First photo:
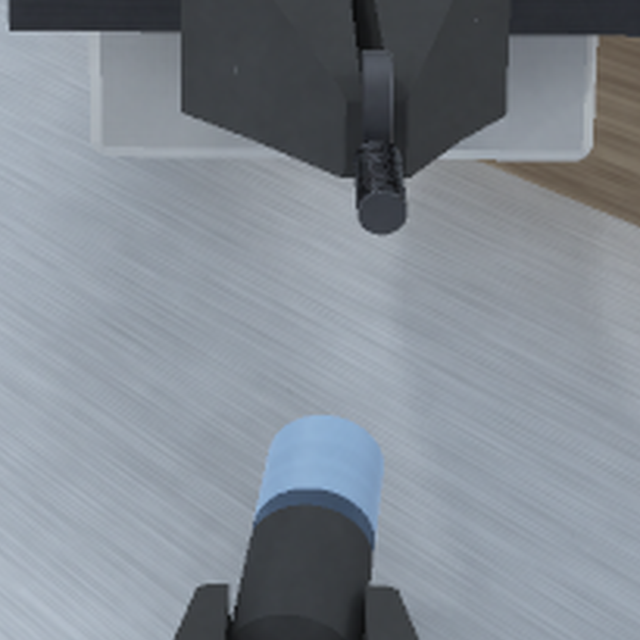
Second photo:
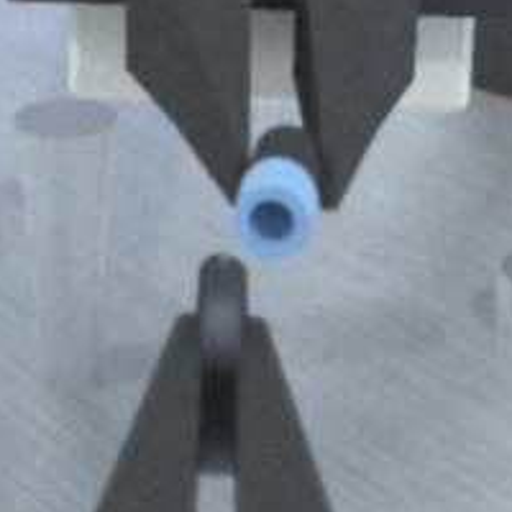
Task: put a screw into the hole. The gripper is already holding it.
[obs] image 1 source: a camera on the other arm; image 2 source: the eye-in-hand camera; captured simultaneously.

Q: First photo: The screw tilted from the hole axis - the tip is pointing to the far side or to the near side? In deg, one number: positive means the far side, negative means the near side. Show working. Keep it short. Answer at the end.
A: Tip at (382, 214)
20 mm back along its center line: (373, 121)
If it were straight, that would be at (397, 119)
The difference has a component of 5.5 px to the far side
At about 8.39 px/mm, that's 5.5 / 8.39 = 0.7 mm
Its rear end leans asin(0.7 / 20) = 2° that way, so its tip points to the near side
So: -2
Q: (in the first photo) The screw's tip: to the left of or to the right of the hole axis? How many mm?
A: right, 1.4 mm
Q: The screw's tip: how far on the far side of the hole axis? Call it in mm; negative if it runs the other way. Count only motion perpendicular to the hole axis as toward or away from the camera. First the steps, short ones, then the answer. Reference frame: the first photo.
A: The first photo: tip at (382, 214), hole at (326, 462)
The second photo: tip at (222, 274), hole at (271, 222)
Let g be the gap along the axis, d the offset away from the first photo's camera, and s the offset to the right in the first photo
s ≈ 1.4 mm
In the first photo it looks 23.6 mm out along the axis: 0.63 g - 0.77 d + 0.01 s = 23.6
In the second photo it looks 6.1 mm out along the axis: 0.4 g + 0.87 d + 0.27 s = 6.1
Solving: g = 29.1 mm, d = -6.8 mm
So: -6.8
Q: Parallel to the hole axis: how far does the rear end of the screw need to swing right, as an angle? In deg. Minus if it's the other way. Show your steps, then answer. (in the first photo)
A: Tip at (382, 214)
20 mm back along its center line: (373, 121)
If it were straight, that would be at (397, 119)
The difference has a component of 22.5 px left
At about 9.44 px/mm, that's 22.5 / 9.44 = 2.4 mm
Its rear end leans asin(2.4 / 20) = 7° that way, so its tip points right
So: 7
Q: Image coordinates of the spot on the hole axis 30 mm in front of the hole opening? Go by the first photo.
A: (359, 266)
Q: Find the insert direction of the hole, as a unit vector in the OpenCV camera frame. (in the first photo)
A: [-0.11, 0.44, -0.89]
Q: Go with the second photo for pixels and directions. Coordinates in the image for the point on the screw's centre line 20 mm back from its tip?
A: (219, 386)
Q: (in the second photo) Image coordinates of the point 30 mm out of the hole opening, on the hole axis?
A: (240, 345)
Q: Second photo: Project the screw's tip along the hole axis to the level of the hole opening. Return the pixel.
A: (255, 168)
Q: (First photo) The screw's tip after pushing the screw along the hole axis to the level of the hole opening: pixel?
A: (354, 397)
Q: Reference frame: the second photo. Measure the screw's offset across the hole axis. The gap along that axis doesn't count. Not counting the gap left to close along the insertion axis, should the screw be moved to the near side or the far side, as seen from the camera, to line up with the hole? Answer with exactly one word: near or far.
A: far
